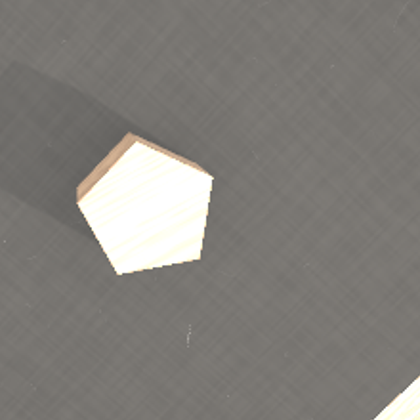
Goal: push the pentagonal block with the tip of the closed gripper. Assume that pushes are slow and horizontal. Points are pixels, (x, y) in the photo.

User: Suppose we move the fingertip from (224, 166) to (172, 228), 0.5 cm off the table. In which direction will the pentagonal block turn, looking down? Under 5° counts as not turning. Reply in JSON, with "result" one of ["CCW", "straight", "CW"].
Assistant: {"result": "CW"}
